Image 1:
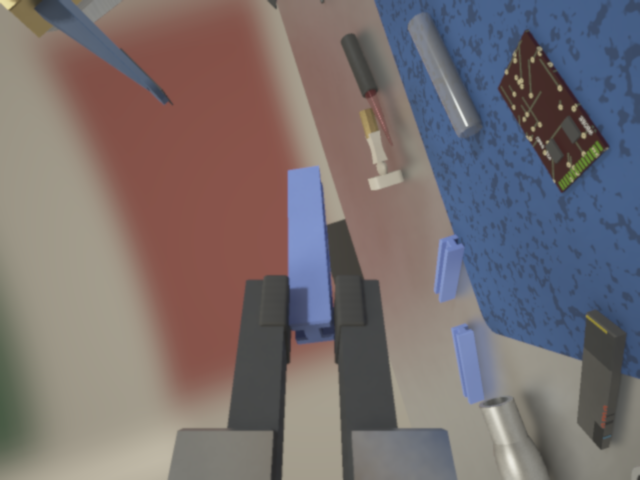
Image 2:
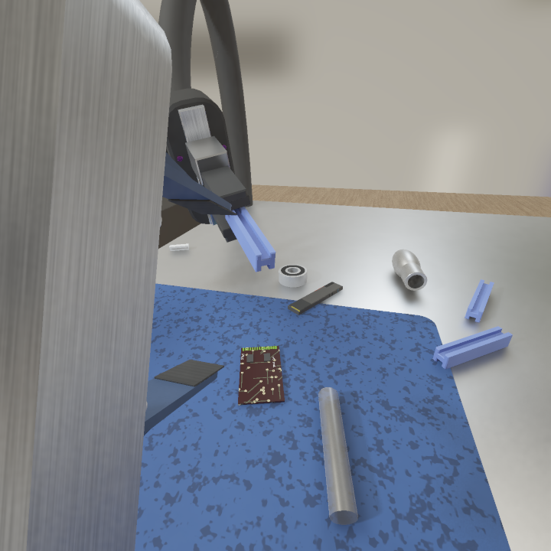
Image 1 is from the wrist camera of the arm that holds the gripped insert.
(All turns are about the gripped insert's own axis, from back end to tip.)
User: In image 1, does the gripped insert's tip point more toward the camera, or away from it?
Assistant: Away
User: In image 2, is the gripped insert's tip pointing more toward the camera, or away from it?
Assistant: Toward
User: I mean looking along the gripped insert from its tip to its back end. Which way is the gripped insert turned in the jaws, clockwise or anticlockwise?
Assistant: Clockwise
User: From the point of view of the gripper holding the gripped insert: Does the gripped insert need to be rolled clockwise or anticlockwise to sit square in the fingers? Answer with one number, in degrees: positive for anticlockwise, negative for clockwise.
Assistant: -10
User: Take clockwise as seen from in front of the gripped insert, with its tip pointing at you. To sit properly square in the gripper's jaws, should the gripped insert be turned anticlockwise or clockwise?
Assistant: Anticlockwise
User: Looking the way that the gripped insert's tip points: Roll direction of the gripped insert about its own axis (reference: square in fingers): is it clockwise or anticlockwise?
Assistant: Anticlockwise
